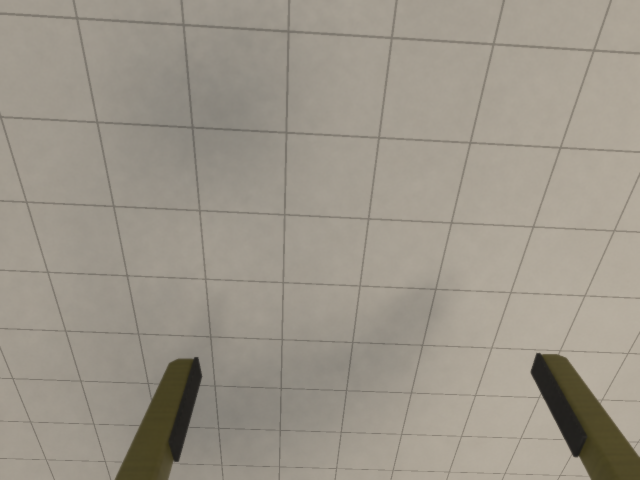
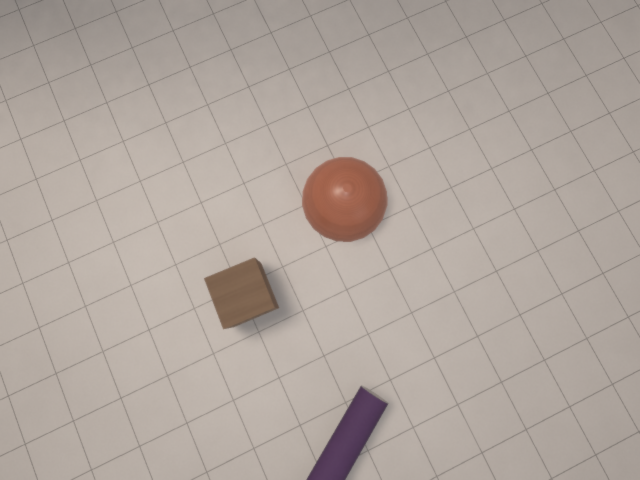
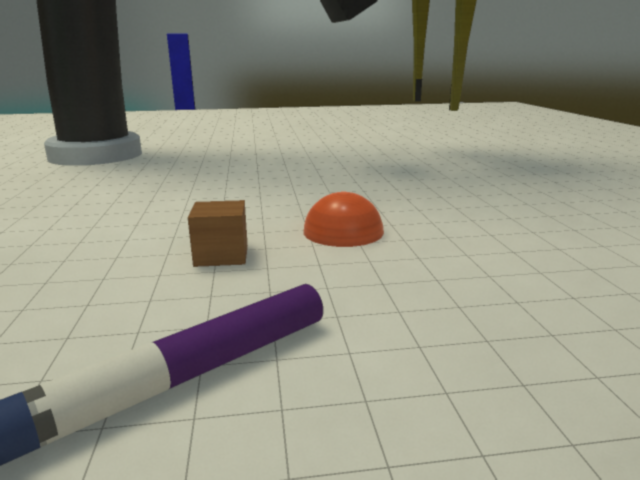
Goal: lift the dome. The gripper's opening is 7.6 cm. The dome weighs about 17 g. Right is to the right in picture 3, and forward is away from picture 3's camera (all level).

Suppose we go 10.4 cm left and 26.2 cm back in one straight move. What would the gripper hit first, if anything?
Nothing
